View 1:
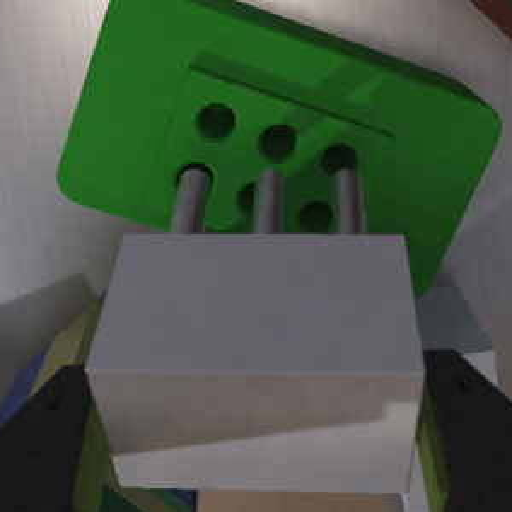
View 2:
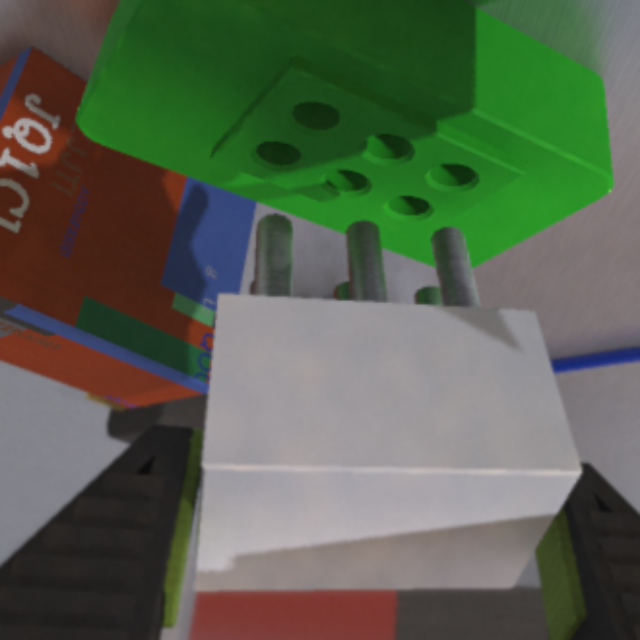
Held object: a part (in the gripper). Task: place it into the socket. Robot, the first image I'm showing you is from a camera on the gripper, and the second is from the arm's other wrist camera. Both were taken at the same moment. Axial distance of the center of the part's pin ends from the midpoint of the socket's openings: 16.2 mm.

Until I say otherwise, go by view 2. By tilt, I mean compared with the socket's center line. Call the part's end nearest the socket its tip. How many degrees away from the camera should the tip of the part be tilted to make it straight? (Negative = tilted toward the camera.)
-18°
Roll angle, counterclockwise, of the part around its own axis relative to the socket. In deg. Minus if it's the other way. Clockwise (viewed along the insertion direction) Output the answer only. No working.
22
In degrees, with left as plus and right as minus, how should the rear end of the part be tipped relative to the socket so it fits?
+8°
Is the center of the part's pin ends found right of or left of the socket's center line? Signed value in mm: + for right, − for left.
0
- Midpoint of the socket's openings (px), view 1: (267, 171)
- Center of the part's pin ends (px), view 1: (272, 208)
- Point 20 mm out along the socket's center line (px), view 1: (273, 218)
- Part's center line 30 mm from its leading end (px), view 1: (262, 369)
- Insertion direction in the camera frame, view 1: [-0.05, -0.28, 0.96]
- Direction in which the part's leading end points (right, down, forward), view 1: [0.04, -0.57, 0.82]
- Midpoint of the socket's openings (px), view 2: (365, 167)
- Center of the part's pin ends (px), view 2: (355, 263)
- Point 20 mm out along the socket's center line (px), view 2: (352, 287)
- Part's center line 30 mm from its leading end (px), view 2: (371, 456)
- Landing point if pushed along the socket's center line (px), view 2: (366, 167)
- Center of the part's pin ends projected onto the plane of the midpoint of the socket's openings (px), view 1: (267, 171)
